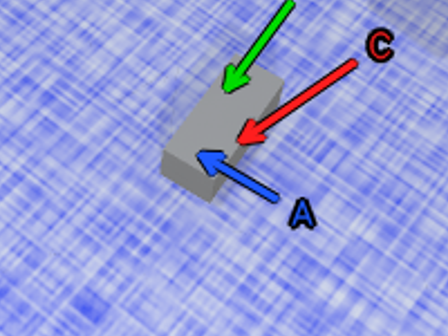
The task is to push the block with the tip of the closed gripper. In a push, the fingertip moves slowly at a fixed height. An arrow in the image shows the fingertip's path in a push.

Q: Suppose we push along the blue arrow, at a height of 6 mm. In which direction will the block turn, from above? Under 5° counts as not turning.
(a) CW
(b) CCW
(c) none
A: a

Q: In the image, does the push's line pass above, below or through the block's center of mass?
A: Below it

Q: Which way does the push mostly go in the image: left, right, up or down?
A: left

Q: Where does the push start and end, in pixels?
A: From [275, 198] to [201, 155]
